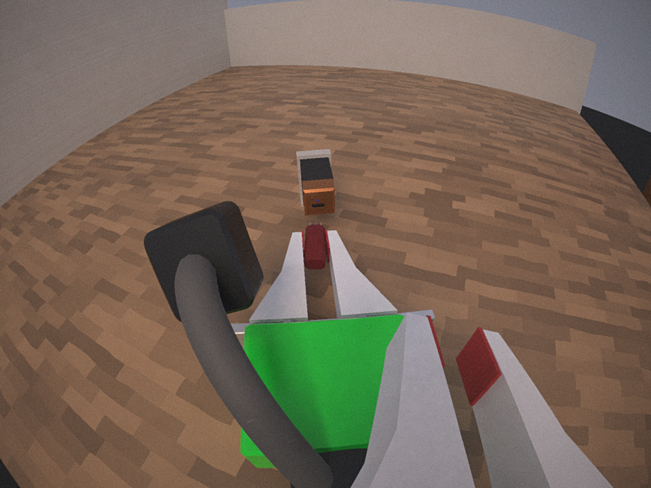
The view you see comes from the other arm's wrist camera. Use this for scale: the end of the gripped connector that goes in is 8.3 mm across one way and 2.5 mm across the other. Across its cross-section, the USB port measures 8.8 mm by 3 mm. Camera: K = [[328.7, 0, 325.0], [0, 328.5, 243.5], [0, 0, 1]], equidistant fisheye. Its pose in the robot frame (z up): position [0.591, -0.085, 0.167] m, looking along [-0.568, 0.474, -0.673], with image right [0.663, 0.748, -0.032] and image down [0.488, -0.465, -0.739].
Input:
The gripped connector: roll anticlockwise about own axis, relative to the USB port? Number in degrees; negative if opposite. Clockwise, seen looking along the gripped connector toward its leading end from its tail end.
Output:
-3

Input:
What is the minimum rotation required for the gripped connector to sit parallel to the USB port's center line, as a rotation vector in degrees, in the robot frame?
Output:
[2, 3, 4]

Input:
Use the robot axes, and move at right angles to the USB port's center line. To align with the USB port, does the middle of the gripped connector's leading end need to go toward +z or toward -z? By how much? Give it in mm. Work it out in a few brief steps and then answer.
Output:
Move to the right ≈ 3.3 mm, along [0.59, 0.81, 0.05]
Move away from the viewer ≈ -2.1 mm, along [0.03, 0.04, -1.00]
z: 3.3 × 0.05 + -2.1 × -1.0 = 2.3 mm
So: +z, 2.3 mm

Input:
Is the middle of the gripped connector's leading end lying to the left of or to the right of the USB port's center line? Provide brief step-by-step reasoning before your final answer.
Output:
Leading end at (315, 223), USB port at (318, 205)
Gap along the axis ≈ 16.9 mm
Pushed straight in, it lands at (313, 208)
Its miss has a component of 4.8 px to the left
Scale that way ≈ 1.43 px/mm
Offset = 4.8 / 1.43 = 3.4 mm
So: left

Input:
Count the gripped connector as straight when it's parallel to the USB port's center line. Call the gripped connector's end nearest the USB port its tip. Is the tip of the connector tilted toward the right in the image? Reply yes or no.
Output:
yes

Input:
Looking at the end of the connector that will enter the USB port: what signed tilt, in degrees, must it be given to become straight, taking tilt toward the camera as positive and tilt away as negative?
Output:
4°

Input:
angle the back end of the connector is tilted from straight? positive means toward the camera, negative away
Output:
+4°

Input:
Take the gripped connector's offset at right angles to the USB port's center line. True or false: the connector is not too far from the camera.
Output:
False

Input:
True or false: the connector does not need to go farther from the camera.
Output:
True

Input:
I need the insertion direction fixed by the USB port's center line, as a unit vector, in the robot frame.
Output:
[-0.81, 0.59, 0.00]

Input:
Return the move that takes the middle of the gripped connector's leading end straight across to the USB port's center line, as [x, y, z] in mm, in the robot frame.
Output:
[1.9, 2.6, 2.3]

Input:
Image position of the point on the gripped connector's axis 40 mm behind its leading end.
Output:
(315, 263)

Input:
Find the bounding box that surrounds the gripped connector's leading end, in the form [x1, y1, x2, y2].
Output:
[309, 221, 321, 224]

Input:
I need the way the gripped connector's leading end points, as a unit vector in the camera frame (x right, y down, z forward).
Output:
[-0.02, -0.62, 0.79]

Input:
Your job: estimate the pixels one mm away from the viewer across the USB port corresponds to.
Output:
1.2

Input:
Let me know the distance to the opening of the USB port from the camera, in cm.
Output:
23.0 cm

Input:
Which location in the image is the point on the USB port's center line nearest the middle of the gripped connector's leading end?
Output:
(320, 220)
